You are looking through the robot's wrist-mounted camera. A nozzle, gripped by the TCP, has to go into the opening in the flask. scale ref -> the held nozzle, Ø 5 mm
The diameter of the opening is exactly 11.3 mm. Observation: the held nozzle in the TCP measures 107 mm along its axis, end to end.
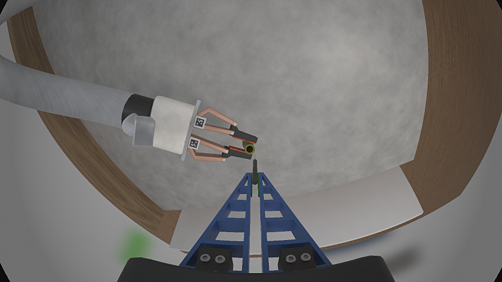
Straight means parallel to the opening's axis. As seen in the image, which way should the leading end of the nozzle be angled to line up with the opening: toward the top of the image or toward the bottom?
bottom
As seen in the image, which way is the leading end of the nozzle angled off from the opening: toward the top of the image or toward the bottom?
top
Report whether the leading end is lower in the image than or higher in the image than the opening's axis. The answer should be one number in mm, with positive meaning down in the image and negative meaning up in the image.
2
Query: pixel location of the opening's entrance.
(249, 149)
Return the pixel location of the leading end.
(255, 153)
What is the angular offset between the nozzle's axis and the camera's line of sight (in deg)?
14.2°
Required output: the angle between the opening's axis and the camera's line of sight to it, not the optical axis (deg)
12.0°
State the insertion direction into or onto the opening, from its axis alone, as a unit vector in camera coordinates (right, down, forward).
[-0.08, -0.14, 0.99]
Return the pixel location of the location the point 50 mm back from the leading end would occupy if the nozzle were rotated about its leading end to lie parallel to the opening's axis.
(259, 162)
